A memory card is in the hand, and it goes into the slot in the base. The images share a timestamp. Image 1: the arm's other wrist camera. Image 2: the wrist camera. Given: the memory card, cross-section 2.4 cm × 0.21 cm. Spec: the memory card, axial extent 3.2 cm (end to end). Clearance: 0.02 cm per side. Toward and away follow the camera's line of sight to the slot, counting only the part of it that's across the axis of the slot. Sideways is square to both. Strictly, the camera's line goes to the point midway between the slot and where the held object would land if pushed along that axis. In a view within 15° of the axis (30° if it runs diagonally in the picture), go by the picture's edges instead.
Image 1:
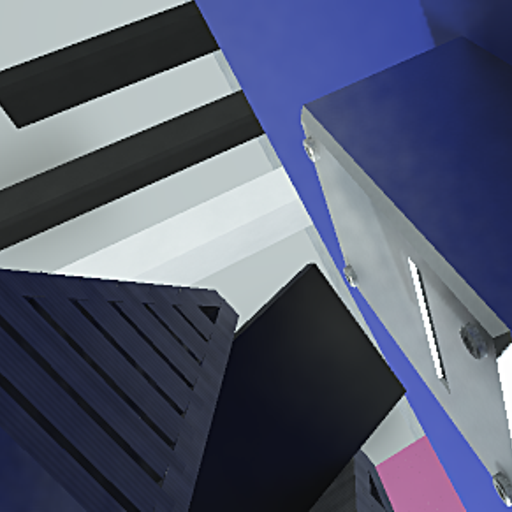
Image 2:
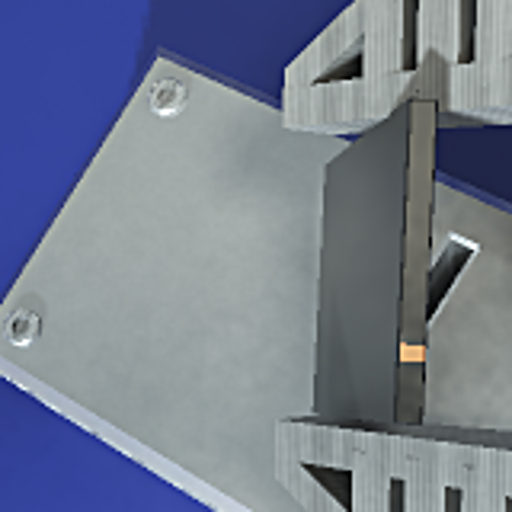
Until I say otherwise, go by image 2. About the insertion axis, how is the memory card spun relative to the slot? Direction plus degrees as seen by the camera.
CCW 28°
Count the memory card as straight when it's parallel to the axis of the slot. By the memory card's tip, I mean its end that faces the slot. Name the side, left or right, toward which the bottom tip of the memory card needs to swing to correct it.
right
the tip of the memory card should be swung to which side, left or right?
right
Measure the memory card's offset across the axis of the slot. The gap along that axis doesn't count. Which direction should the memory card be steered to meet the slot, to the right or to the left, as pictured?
It should be steered to the right.
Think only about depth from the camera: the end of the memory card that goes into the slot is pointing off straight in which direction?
Away from the camera
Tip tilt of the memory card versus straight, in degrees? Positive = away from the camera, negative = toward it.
+18°
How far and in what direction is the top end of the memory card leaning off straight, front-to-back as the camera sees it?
18° toward the camera
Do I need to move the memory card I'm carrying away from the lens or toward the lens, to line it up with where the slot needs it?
I need to move it toward the lens.
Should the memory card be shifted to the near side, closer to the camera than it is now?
Yes
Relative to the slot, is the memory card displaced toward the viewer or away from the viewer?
Away from the viewer
